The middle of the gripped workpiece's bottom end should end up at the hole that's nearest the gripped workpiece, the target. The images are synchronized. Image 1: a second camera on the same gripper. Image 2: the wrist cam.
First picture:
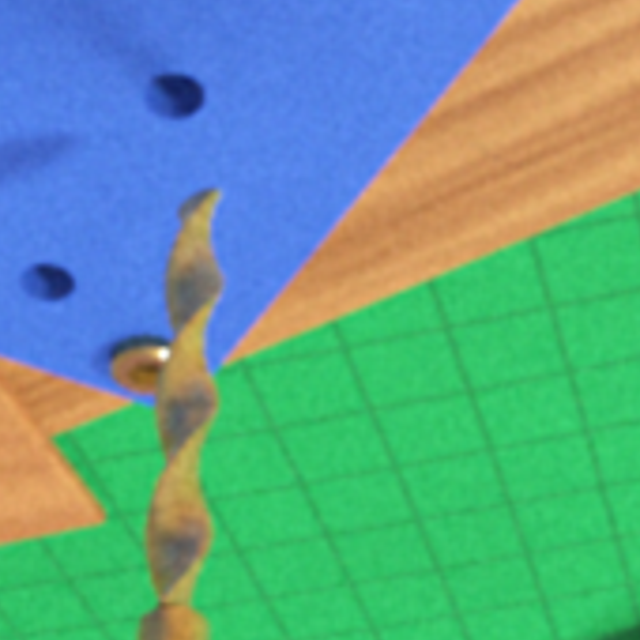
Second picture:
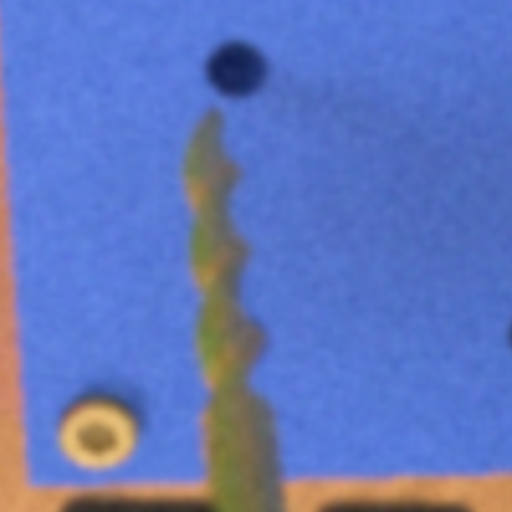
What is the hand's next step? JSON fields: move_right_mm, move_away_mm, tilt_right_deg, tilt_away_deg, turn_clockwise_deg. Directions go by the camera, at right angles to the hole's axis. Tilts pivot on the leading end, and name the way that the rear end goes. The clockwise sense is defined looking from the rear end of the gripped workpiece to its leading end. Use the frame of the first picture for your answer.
{"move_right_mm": -1.9, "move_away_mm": -0.8, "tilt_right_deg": 1, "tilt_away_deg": 1, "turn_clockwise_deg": 0}
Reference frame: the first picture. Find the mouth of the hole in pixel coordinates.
[174, 96]
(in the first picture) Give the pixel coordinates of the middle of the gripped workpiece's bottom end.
[198, 203]
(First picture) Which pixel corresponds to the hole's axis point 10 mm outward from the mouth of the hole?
[169, 200]
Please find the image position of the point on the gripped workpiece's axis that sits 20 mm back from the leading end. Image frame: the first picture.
[184, 443]
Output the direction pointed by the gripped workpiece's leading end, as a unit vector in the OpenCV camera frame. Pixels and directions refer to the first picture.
[0.06, -0.73, 0.69]
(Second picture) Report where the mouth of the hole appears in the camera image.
[236, 70]
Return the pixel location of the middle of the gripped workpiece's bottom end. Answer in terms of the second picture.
[209, 132]
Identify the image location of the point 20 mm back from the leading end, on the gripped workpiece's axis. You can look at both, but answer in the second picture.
[225, 291]
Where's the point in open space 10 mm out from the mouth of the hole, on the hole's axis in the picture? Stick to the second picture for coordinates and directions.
[241, 134]
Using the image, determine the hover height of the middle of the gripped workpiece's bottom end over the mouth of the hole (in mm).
9.4
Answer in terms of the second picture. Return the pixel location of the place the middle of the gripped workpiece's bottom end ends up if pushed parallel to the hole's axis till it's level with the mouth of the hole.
[206, 72]
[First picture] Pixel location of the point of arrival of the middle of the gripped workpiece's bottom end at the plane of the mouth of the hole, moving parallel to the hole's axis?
[201, 105]
